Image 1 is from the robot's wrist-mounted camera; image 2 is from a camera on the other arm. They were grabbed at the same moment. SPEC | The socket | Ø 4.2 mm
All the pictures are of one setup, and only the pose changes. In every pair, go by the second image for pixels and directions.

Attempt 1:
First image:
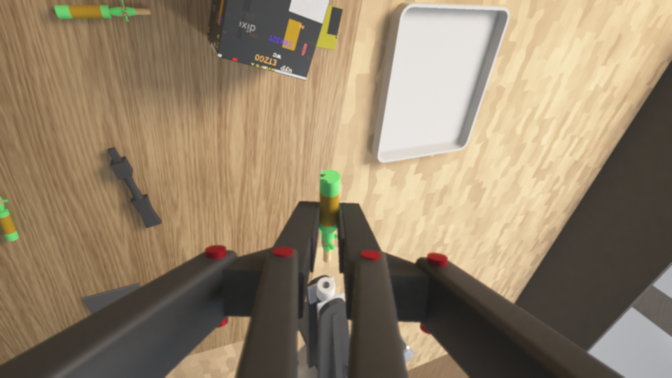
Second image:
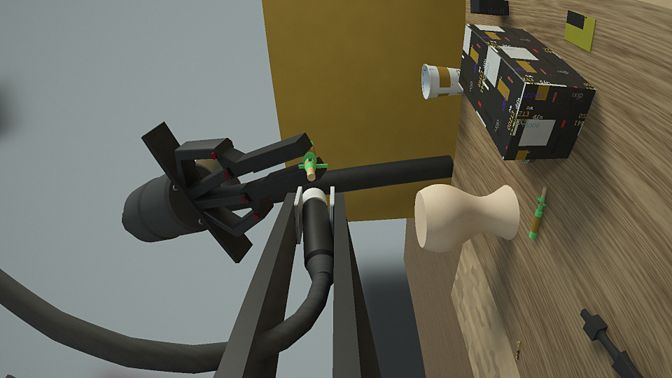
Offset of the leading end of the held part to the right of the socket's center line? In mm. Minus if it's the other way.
0.0

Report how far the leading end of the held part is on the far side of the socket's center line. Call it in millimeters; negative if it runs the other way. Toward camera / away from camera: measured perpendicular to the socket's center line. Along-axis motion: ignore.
0.0

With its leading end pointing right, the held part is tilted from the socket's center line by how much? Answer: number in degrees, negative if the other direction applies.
0

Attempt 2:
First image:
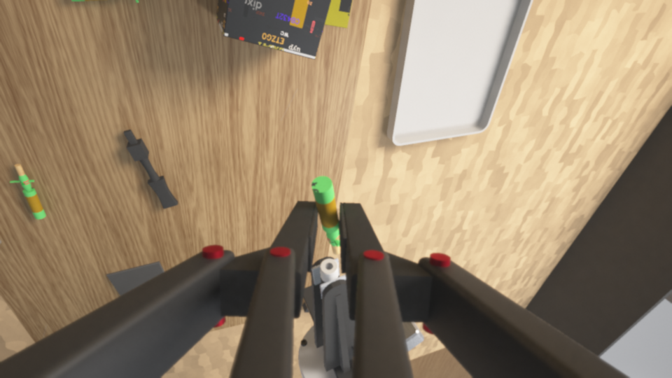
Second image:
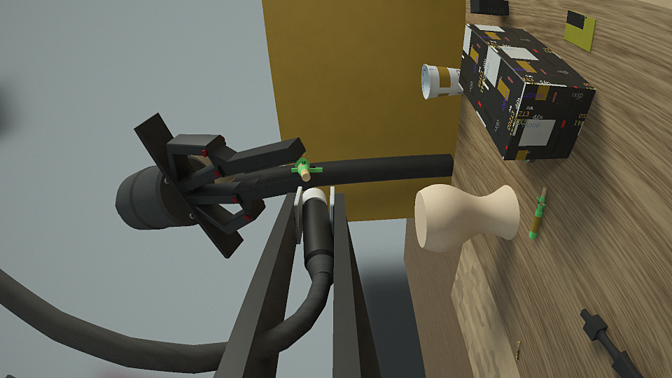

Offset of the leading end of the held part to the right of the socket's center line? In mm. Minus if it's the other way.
-2.3

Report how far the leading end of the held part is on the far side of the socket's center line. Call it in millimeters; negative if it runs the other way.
-3.2

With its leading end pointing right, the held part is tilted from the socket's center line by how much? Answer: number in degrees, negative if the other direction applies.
4

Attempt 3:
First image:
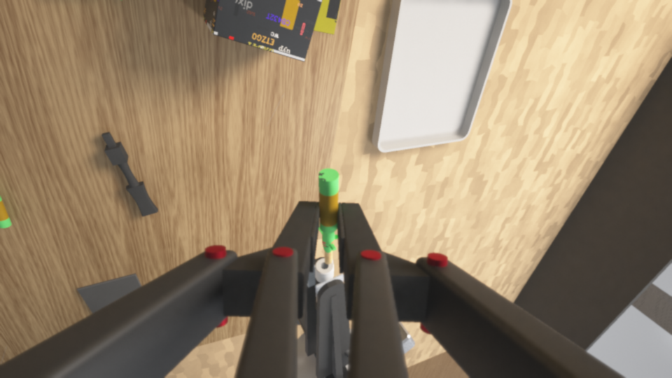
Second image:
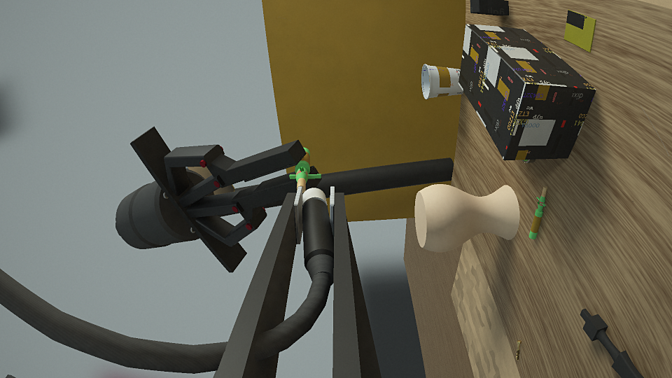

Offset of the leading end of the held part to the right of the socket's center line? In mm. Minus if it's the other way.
-4.9

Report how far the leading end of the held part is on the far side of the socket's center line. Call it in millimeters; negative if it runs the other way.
0.5

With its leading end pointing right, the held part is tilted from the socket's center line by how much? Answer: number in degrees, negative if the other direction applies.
-2

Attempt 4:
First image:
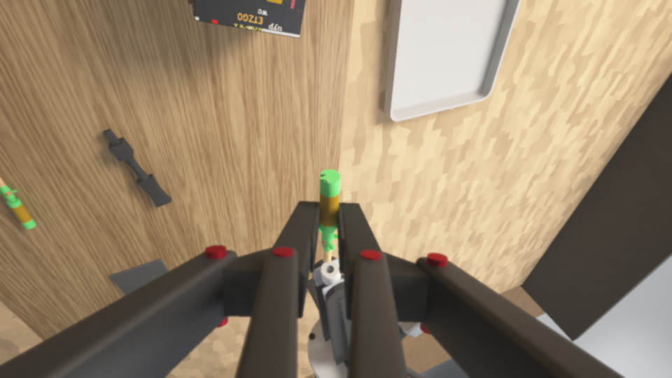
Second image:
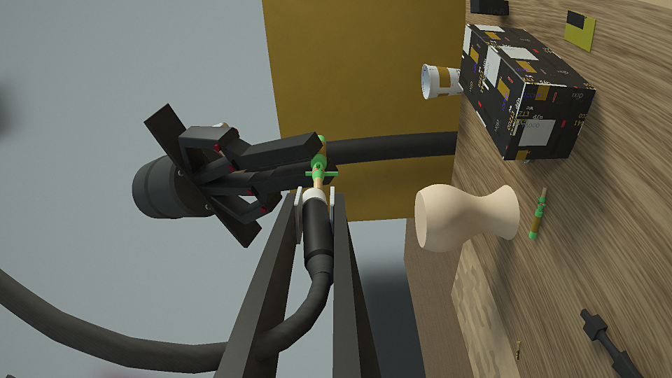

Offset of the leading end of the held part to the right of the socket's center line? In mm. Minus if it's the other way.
2.0

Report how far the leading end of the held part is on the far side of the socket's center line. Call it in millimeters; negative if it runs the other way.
0.3

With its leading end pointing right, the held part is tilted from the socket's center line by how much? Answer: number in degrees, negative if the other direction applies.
-5
